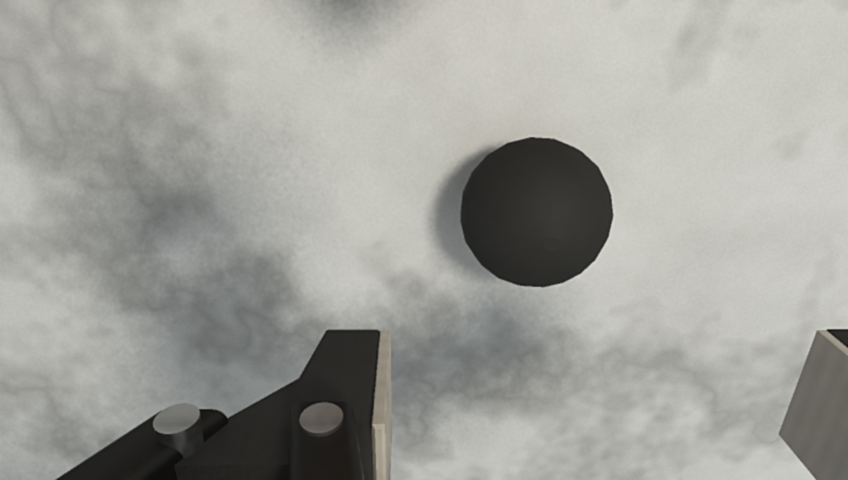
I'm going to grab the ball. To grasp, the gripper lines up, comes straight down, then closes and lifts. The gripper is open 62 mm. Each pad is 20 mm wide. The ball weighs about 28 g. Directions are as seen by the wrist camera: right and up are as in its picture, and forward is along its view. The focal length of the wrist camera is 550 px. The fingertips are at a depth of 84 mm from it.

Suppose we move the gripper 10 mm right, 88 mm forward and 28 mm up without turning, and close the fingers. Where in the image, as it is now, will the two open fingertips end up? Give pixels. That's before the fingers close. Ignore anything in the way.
[440, 221] and [637, 221]

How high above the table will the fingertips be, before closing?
18 mm

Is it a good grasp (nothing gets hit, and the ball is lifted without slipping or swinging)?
Yes

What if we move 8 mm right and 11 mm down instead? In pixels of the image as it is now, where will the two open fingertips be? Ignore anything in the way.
[442, 458] and [845, 455]

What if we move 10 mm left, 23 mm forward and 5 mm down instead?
[348, 377] and [666, 376]
